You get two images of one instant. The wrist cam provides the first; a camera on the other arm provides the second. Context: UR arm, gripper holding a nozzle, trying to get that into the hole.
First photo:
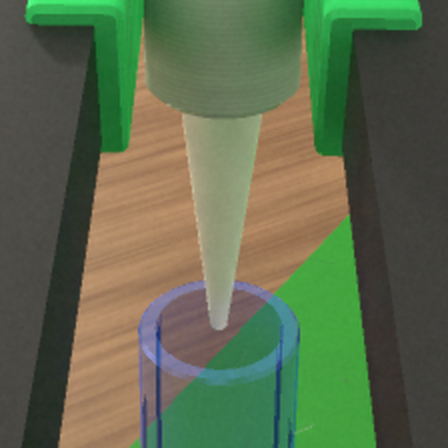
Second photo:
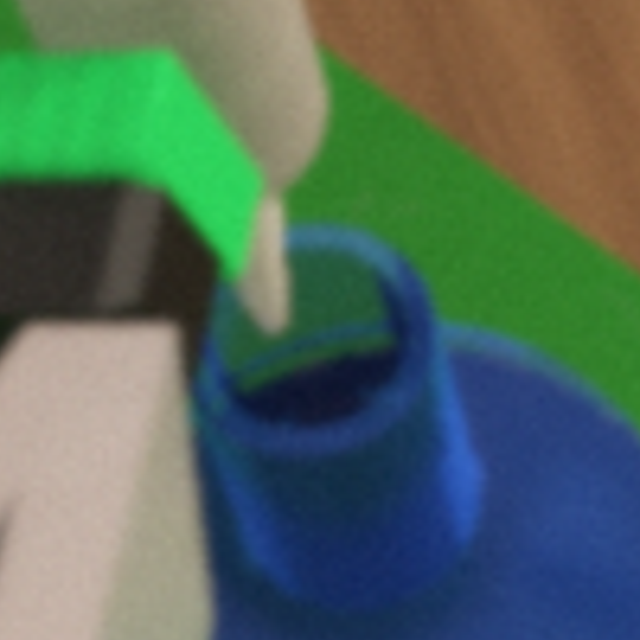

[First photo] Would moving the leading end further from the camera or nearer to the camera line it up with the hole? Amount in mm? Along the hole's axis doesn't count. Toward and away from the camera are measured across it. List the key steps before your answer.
The first photo: leading end at [218, 324], hole at [219, 326]
The second photo: leading end at [273, 320], hole at [307, 336]
Let g be the gap along the axis, d the offset away from the first photo's camera, and s the offset to the right in the first photo
s ≈ -0.1 mm
In the first photo it looks 0.2 mm out along the axis: 0.79 g + 0.62 d = 0.2
In the second photo it looks -1.8 mm across the axis (right is positive): 0.9 d - 0.45 s = -1.8
Solving: g = 1.9 mm, d = -2.0 mm
Final answer: further, 2.0 mm
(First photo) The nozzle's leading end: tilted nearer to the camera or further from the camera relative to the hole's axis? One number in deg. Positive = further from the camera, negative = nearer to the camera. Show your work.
If it were straight, the nozzle would be seen about 52° from end-on
It's seen about 52° from end-on
Its top leans 52 - 52 = 0°
Final answer: 0
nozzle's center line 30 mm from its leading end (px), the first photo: [222, 69]
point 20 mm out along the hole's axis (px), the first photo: [221, 165]
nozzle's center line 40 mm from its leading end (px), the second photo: [169, 20]
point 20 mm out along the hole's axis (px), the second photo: [263, 200]
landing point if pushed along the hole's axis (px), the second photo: [277, 332]
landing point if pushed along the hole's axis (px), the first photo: [218, 338]
